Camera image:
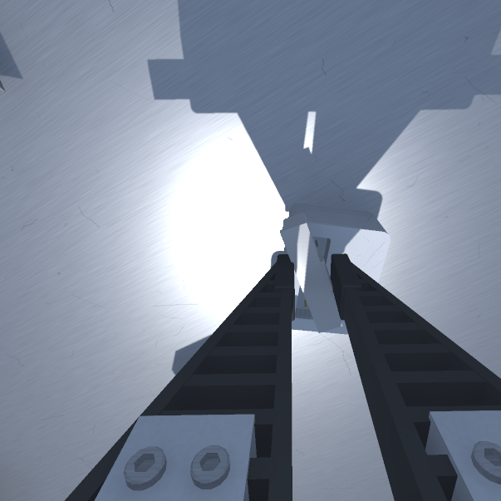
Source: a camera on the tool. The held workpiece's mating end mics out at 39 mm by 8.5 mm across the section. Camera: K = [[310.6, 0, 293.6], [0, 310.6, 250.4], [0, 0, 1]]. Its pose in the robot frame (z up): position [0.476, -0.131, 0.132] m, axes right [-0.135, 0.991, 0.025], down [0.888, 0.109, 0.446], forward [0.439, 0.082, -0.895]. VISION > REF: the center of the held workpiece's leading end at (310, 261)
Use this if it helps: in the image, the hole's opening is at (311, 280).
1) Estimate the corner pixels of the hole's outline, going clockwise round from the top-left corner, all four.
(308, 235), (331, 238), (314, 319), (294, 318)
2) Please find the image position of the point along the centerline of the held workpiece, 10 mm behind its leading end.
(311, 272)
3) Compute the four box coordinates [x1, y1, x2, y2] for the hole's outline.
[294, 235, 331, 319]
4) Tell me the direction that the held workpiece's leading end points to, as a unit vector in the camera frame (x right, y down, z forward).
[-0.01, -0.35, 0.93]
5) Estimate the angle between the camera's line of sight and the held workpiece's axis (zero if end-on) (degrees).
23.0
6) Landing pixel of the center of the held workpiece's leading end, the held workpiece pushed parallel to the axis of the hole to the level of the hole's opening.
(309, 259)
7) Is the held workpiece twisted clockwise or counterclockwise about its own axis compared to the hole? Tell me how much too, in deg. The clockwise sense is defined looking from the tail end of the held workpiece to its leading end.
27.1 degrees counterclockwise
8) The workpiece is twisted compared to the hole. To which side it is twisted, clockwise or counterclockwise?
Counterclockwise
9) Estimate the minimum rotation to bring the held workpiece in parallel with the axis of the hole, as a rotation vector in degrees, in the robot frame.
[-2, 6, 0]
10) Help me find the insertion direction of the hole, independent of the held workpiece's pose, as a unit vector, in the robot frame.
[0.00, 0.00, -1.00]
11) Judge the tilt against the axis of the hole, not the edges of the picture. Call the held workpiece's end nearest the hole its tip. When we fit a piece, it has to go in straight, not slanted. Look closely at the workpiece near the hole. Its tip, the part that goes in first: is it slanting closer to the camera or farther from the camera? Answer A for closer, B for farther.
B
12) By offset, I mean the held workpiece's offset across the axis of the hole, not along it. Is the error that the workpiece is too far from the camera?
No
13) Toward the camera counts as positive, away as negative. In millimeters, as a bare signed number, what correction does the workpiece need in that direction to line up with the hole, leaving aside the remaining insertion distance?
-10
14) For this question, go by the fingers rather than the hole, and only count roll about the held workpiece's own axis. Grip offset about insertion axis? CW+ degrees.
-19.0°
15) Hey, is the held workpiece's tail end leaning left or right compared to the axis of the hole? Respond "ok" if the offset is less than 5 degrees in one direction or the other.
ok
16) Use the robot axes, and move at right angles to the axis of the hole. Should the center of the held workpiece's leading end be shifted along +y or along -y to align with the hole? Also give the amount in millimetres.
2 mm +y
